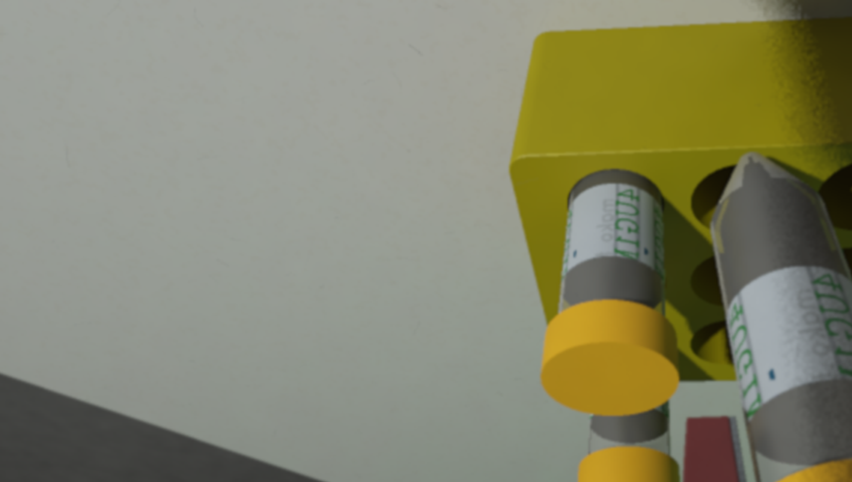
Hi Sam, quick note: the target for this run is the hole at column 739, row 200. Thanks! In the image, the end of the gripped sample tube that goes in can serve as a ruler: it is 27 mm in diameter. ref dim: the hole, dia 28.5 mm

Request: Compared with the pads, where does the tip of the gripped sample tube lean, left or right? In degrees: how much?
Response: 0 degrees

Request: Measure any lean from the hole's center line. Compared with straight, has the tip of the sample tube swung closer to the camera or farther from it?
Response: farther

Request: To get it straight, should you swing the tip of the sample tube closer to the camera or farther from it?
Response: closer

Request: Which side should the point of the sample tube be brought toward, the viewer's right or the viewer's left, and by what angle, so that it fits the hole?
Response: The viewer's right, 3°

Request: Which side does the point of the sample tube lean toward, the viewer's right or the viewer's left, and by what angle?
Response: The viewer's left, 3°

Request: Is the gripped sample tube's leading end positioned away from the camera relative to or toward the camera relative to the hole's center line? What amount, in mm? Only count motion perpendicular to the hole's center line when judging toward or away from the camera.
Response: 19.9 mm toward

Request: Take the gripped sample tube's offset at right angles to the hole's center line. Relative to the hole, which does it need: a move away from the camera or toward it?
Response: away
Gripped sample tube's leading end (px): [751, 162]
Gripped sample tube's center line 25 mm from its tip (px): [768, 225]
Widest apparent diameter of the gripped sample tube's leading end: 26 px
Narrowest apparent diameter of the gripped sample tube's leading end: 20 px
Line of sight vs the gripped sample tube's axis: 38 degrees
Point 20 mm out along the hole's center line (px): [747, 252]
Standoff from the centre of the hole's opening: 6.8 mm
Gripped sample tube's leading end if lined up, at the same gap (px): [742, 217]
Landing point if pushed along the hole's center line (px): [748, 146]
